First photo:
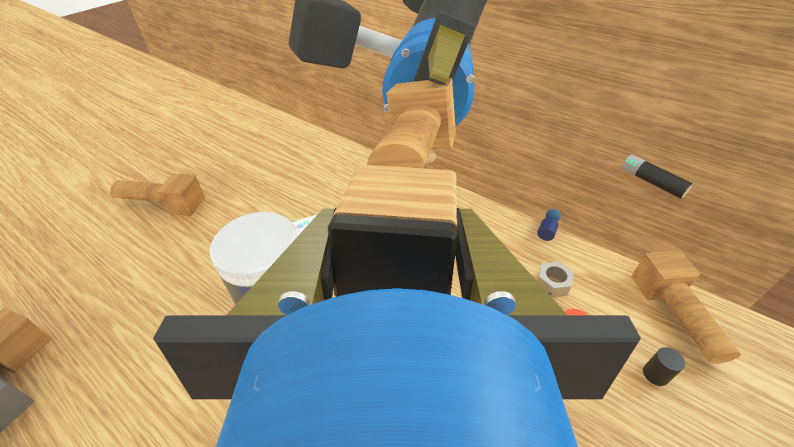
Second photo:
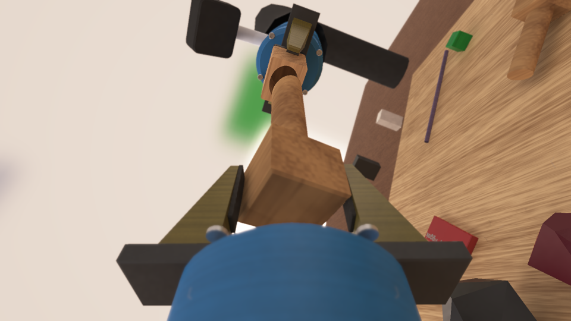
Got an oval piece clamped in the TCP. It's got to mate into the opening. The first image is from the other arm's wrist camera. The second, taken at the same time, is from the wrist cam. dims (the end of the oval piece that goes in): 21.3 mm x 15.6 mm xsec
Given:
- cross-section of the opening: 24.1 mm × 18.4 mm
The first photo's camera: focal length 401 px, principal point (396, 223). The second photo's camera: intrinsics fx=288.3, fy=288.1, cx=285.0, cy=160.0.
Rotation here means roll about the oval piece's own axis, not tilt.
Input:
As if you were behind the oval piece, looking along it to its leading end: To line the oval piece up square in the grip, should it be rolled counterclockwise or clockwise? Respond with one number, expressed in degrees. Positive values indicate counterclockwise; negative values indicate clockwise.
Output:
27.7
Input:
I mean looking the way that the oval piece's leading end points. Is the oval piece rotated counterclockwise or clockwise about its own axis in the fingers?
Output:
Clockwise
